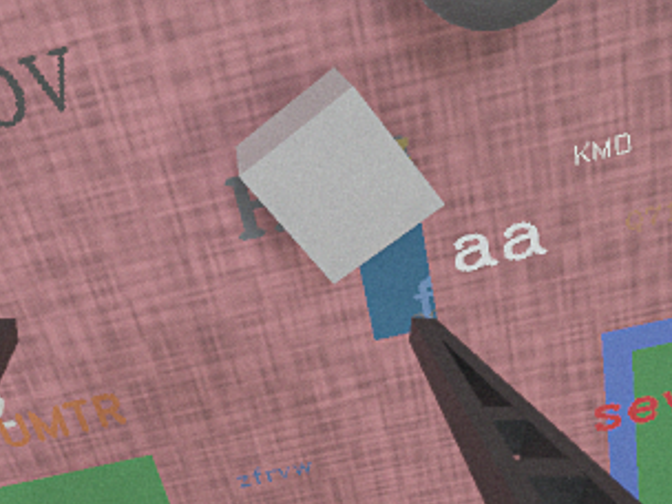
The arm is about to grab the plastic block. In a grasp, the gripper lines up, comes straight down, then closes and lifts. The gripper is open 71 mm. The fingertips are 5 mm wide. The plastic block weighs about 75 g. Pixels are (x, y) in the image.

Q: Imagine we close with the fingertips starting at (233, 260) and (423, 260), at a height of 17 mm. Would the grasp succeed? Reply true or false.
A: false
